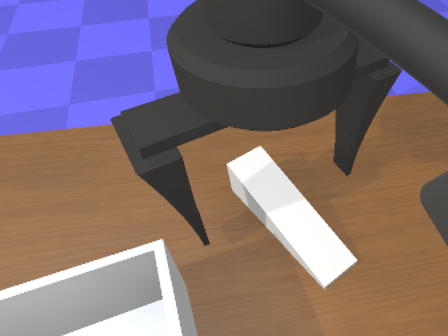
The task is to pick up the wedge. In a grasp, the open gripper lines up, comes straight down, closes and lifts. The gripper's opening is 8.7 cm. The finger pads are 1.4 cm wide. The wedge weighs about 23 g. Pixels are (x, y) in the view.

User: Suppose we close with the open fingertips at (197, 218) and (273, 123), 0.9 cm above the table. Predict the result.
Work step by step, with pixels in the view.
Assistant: Way in: clear.
The fingers overlap it by 1.5 cm from their tips.
They meet a corner or a slope.
That's too steep for friction to hold.
Answer: It slips out as the fingers close.
